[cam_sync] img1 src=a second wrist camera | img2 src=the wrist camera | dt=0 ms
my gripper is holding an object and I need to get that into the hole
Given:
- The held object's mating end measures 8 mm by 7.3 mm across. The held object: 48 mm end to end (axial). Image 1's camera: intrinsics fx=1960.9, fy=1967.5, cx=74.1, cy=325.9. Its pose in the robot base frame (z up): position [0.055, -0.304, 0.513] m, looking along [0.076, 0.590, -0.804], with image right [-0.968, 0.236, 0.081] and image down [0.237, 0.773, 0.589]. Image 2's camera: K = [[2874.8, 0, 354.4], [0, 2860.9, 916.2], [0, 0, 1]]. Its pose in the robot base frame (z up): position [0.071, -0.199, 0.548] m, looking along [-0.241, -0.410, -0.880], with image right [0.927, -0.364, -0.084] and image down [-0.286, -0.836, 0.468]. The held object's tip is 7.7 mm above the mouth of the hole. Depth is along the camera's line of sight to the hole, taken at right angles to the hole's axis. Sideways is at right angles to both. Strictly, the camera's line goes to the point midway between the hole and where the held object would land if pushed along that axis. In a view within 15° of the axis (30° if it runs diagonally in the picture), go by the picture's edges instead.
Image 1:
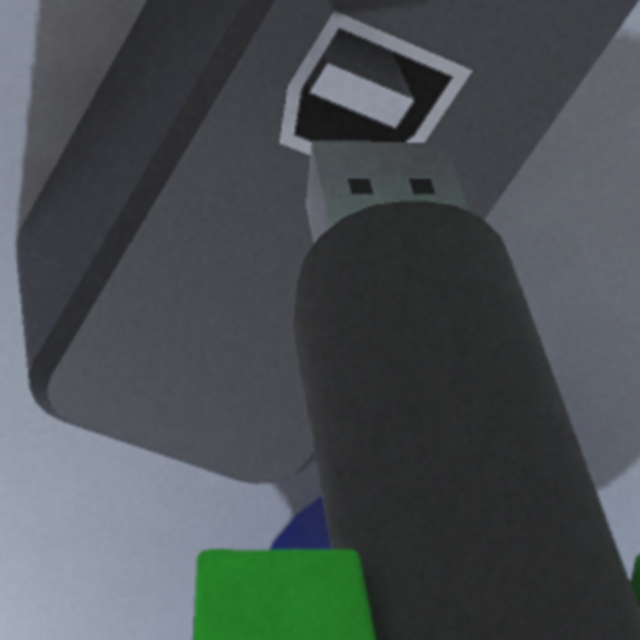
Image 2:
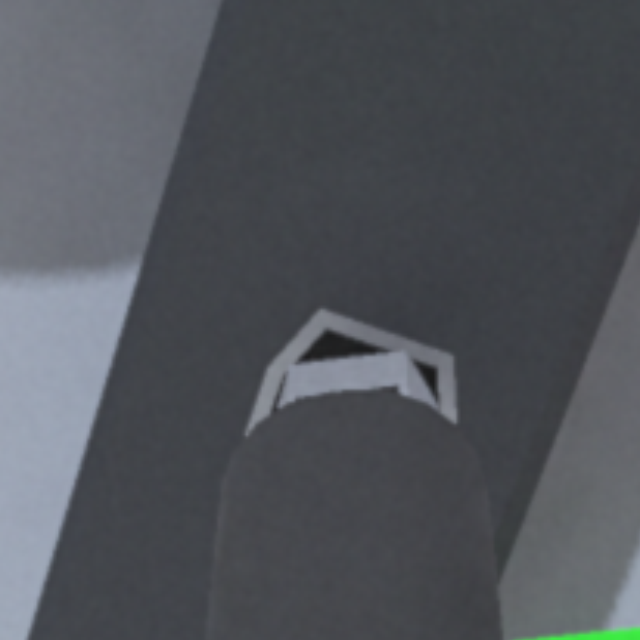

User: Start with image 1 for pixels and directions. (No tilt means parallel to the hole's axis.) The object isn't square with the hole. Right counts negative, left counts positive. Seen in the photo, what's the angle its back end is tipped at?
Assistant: 3°
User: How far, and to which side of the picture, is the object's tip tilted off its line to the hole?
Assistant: 3° to the right
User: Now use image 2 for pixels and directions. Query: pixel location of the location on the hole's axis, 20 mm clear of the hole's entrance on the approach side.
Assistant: (320, 556)
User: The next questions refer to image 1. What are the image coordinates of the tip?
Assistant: (372, 193)
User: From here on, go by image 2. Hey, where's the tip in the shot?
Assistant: (357, 428)
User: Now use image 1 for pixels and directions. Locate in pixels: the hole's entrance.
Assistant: (364, 102)
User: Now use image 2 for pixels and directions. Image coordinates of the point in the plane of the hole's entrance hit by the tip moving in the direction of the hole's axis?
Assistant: (370, 379)
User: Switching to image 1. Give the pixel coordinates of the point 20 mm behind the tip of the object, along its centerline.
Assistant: (422, 382)
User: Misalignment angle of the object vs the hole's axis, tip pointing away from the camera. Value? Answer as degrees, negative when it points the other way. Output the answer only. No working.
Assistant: 5
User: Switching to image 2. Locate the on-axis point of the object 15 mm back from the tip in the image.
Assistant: (357, 551)
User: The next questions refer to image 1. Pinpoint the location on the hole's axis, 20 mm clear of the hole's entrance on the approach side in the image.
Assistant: (437, 283)
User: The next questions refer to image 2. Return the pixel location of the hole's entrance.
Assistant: (357, 417)
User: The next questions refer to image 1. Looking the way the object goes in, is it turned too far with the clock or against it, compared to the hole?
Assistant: Against it
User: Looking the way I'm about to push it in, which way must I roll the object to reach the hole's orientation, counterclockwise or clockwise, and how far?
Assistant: Clockwise, 26°.
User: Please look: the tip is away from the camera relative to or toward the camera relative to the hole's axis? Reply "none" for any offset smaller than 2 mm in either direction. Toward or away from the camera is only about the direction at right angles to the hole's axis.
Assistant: none
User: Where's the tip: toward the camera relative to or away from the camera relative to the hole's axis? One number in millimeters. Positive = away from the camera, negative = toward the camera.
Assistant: 1
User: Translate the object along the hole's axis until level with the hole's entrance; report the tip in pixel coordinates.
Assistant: (347, 128)
